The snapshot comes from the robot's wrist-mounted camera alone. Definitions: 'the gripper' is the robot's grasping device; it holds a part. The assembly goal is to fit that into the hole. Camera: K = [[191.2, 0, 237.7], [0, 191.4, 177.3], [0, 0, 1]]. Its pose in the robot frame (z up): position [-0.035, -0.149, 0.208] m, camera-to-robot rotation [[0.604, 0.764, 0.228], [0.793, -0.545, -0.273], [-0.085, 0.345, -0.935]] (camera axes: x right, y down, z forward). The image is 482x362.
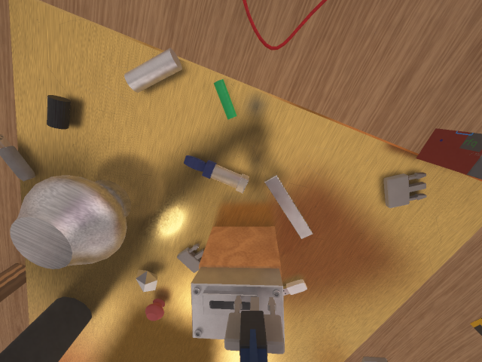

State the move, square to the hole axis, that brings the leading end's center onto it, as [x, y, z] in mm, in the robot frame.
[-6.0, -20.2, 2.2]
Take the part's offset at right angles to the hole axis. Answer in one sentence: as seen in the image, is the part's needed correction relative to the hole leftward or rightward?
Its needed correction is leftward.
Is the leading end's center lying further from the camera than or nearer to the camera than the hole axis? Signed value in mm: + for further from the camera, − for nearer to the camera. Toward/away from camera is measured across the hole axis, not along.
-9.5
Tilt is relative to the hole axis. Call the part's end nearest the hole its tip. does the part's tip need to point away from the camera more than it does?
yes
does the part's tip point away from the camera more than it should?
no
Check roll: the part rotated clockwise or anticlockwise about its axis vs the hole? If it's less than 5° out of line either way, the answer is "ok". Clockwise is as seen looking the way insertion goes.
ok
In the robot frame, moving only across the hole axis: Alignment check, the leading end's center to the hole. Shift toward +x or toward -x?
-x
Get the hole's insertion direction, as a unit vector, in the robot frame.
[0.27, -0.18, -0.94]
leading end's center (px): [254, 299]
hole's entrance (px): [229, 305]
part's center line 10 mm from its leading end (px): [254, 309]
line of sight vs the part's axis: 40°
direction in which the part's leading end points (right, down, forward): [0.10, -0.13, 0.99]
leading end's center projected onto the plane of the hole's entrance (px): [254, 297]
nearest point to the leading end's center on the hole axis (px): [229, 306]
